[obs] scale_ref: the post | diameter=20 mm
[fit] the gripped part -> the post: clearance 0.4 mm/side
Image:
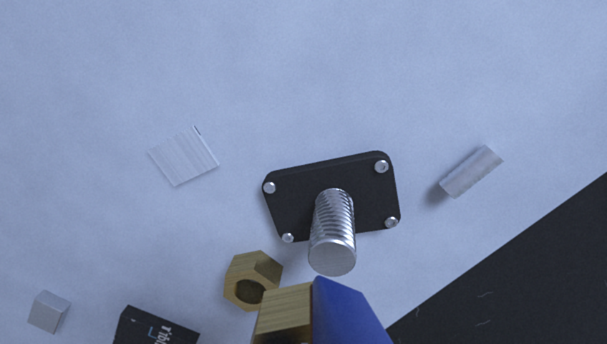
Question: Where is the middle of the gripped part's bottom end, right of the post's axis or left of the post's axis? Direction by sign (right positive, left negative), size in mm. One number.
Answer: -7

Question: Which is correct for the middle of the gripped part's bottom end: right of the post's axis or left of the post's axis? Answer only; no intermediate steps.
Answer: left

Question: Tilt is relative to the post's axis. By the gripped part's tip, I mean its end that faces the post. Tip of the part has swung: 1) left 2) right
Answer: 1

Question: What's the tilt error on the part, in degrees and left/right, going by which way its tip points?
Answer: 5° left

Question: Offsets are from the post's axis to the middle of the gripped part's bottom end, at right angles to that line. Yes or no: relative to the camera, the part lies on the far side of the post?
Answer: Yes

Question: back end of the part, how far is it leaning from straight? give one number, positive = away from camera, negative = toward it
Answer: -10°

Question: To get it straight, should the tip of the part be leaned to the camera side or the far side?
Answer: Lean it 10° to the camera side.

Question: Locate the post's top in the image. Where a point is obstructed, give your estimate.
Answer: (331, 259)

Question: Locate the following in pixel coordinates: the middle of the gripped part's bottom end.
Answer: (305, 325)

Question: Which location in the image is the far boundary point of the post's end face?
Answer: (330, 276)

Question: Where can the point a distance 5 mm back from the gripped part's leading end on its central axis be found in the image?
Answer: (305, 337)

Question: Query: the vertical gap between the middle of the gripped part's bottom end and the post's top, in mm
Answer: 27 mm

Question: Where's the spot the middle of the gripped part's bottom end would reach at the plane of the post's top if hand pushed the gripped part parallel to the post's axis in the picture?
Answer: (312, 266)
